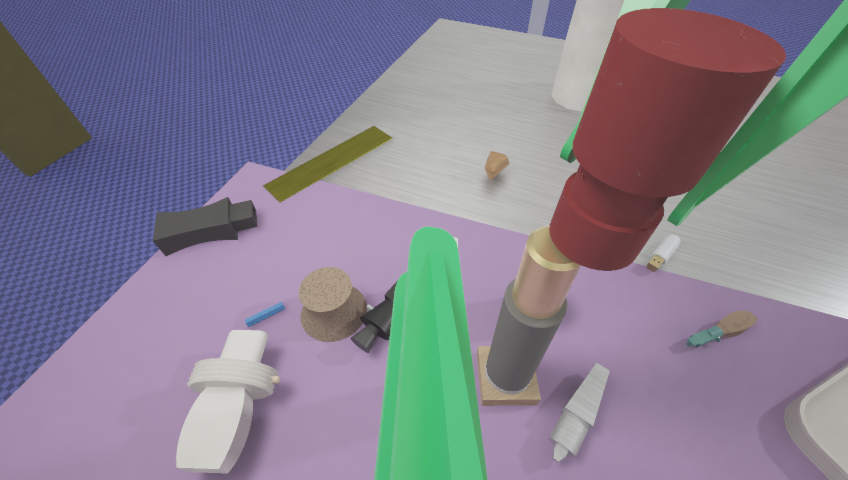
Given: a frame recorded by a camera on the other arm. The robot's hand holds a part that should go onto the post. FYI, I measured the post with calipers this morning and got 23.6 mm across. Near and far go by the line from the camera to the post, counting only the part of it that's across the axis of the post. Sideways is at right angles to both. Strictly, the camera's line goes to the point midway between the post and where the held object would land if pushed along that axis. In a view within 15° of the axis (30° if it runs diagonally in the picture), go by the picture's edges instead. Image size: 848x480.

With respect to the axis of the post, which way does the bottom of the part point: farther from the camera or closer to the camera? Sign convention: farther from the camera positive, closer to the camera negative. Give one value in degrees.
-3
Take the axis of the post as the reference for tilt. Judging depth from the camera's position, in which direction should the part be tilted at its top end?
Toward the camera's position
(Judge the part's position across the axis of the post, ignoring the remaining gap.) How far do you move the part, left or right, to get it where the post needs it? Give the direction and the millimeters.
11 mm left
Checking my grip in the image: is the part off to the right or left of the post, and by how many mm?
Right, 11 mm
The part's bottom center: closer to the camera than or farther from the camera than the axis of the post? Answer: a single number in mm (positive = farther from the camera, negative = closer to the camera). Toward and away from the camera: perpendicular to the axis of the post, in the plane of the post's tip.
10
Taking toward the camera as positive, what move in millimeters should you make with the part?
10 mm
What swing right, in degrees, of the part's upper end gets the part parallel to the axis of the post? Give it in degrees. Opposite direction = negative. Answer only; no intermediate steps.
-1
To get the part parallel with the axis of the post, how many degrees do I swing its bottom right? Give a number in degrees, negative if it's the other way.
1
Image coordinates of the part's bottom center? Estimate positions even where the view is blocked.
(592, 236)
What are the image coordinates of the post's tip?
(557, 244)
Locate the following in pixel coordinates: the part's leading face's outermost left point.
(551, 220)
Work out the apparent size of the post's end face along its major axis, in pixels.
51
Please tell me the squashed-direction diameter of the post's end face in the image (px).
36
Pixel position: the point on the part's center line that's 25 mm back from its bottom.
(616, 190)
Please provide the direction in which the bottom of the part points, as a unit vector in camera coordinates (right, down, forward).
[-0.03, 0.66, 0.75]
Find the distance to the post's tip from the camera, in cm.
17.0 cm
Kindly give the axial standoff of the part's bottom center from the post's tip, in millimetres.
1
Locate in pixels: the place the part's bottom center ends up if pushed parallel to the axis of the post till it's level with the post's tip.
(591, 238)
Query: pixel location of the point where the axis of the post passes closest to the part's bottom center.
(557, 242)
